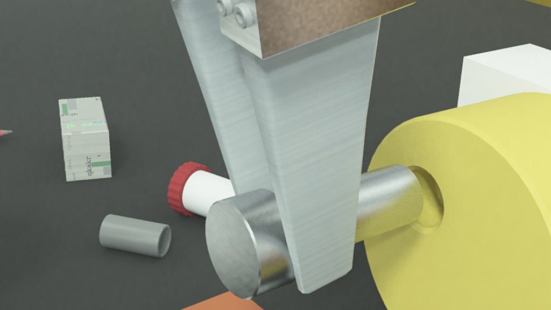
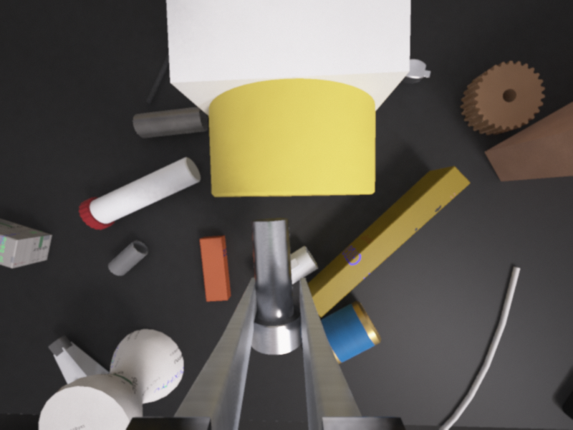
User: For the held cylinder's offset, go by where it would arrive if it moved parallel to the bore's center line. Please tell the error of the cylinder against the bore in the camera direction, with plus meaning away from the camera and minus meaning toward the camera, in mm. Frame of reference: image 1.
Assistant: -7.9 mm
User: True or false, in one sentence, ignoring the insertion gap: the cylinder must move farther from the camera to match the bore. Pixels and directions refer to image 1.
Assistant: True, it must move farther from the camera.
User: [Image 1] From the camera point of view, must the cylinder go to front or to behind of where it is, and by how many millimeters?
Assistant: To behind, 7.9 mm
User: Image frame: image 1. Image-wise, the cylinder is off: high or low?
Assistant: High
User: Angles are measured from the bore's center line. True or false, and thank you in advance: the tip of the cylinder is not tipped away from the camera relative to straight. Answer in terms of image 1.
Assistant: False
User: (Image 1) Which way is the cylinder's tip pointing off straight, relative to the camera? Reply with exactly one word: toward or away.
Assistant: away
